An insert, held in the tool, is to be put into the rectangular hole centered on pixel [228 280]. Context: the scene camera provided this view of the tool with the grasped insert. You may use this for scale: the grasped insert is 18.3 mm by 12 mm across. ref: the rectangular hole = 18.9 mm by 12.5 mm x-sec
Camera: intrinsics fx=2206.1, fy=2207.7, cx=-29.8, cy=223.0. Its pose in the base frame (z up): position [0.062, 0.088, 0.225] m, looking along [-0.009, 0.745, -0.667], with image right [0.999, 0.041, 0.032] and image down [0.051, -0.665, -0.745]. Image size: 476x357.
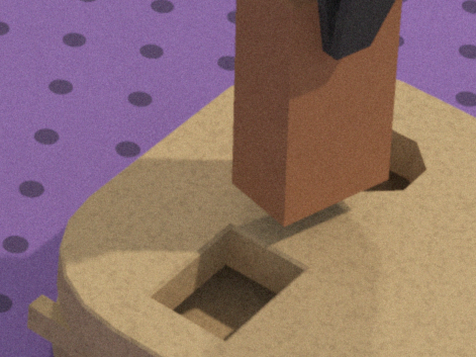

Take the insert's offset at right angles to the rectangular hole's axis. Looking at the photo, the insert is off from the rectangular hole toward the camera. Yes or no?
No

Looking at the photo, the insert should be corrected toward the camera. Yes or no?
Yes

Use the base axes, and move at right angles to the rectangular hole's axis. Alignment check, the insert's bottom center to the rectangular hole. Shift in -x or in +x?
-x

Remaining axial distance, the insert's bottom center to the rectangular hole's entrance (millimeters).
4 mm

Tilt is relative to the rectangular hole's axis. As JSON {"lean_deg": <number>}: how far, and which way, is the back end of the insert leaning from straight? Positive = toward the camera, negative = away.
{"lean_deg": -2}

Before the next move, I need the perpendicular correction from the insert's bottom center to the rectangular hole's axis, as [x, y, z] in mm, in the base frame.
[-11.8, -16.4, 0.0]

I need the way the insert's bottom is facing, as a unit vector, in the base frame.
[0.09, -0.05, -0.99]

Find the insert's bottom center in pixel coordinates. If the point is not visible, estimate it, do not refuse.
[309, 184]

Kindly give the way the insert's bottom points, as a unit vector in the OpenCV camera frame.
[0.06, 0.78, 0.63]

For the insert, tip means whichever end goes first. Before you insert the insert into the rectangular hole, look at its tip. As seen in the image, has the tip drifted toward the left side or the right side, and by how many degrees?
The right side, 6 degrees

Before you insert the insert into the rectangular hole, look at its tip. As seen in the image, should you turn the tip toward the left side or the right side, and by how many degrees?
The left side, 6 degrees

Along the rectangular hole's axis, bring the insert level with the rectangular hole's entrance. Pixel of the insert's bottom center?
[305, 206]

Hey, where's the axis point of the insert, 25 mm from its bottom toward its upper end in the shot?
[317, 37]

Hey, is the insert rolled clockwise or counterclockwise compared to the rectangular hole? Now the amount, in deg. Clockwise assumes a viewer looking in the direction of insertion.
clockwise, 18°

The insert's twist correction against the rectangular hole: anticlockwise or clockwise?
The twist correction is anticlockwise.

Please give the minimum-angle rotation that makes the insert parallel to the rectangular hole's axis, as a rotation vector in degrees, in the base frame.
[3, 5, 0]

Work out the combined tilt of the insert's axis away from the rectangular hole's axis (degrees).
6°
